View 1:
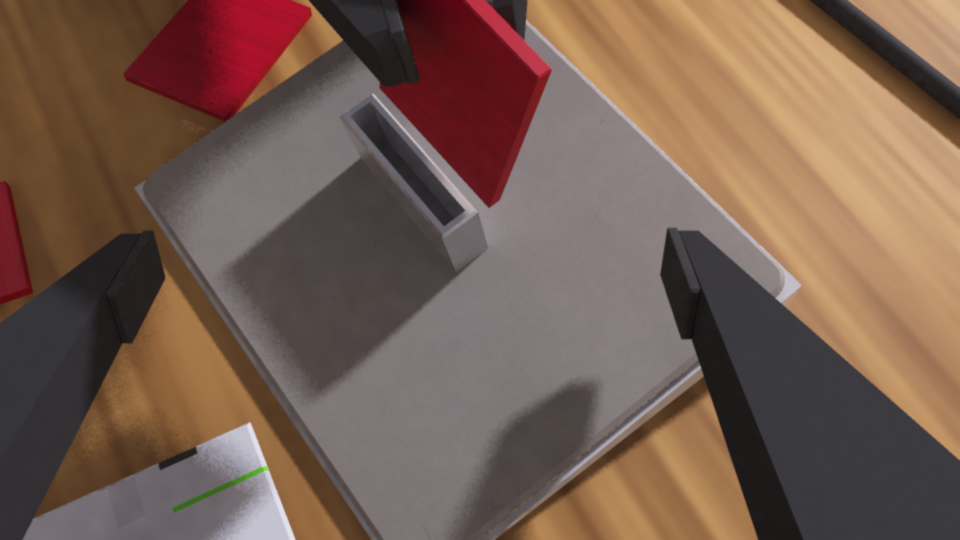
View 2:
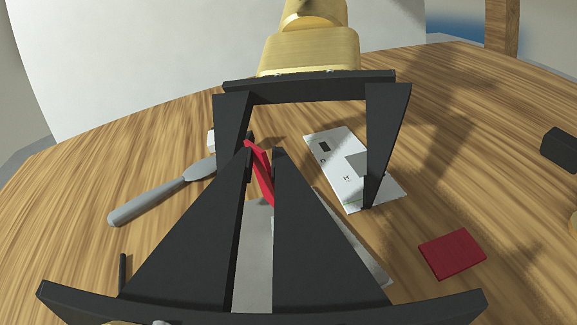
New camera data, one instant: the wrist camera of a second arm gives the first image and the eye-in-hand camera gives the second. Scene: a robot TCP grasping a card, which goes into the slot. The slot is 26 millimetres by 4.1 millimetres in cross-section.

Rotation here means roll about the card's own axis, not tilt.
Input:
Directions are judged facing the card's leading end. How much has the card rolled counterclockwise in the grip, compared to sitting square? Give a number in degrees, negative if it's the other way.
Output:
-25
